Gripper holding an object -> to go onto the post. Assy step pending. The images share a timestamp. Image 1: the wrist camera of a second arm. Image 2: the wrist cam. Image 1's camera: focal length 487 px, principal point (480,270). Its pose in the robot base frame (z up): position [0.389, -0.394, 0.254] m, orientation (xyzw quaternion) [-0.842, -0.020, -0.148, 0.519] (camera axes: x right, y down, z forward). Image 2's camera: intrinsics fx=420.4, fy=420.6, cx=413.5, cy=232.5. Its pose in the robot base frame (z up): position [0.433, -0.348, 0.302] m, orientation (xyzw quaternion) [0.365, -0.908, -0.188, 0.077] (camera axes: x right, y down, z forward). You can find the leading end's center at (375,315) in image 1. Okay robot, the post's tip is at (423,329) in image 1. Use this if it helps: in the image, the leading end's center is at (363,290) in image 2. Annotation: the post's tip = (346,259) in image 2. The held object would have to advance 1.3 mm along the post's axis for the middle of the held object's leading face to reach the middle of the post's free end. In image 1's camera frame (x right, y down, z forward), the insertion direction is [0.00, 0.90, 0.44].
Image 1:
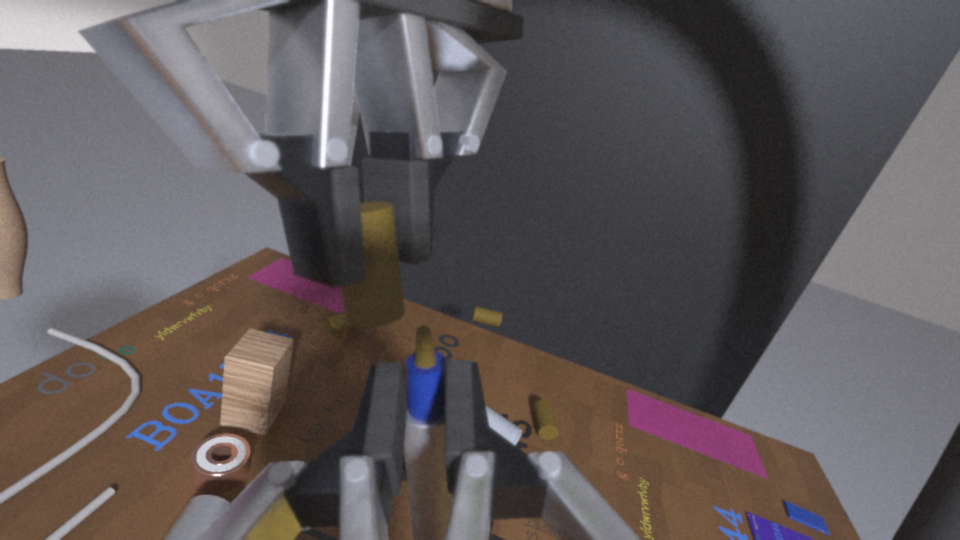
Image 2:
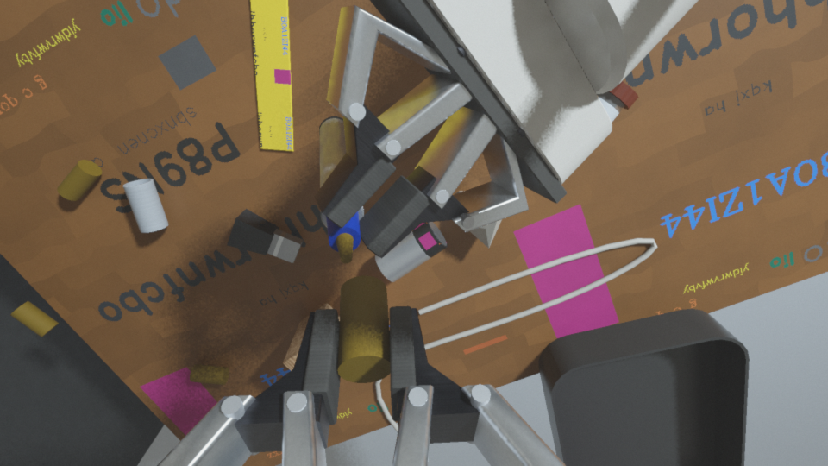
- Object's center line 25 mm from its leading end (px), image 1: (362,221)
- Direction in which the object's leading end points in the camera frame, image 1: [0.06, 0.95, 0.30]
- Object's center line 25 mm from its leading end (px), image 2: (365,359)
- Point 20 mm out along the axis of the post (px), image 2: (350,304)
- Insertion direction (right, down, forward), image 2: [-0.18, -0.57, 0.80]
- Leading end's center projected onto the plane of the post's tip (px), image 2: (363,287)
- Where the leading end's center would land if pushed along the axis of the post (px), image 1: (376,320)

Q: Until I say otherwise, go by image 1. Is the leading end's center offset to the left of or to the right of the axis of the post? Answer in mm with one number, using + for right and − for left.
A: -11.6

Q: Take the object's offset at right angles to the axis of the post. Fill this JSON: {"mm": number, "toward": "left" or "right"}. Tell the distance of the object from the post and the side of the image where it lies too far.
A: {"mm": 11.6, "toward": "left"}

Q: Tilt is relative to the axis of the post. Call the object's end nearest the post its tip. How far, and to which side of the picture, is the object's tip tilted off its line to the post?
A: 2° to the right

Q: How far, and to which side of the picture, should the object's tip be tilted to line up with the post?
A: 2° to the left

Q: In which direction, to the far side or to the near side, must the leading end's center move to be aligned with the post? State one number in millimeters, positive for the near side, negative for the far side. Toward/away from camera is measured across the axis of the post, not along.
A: 6.7

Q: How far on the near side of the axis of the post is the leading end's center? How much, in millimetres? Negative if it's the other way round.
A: -6.7

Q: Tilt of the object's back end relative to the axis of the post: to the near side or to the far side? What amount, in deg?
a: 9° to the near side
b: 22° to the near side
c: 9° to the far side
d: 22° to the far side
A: c

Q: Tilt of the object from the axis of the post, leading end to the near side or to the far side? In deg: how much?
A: Near side, 9°
